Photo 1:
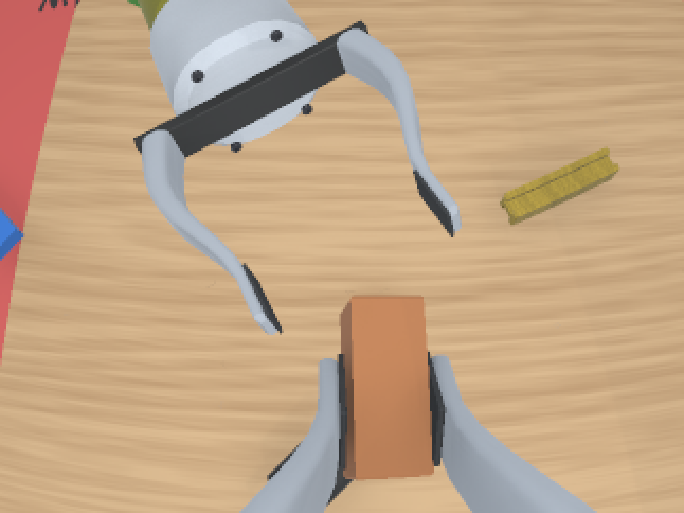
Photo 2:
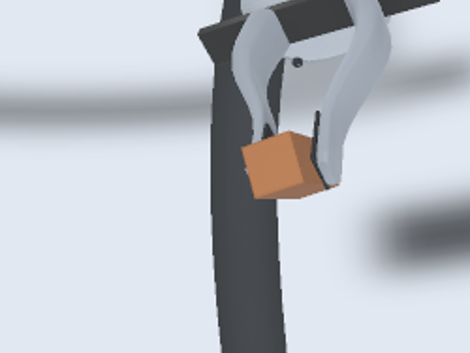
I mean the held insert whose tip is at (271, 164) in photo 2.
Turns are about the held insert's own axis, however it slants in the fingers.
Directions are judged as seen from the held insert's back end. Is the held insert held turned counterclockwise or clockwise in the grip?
Clockwise
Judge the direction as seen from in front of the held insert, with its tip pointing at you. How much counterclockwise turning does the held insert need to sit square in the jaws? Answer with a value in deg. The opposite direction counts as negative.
-7
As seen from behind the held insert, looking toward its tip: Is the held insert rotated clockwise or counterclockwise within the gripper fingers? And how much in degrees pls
Clockwise, 7 deg
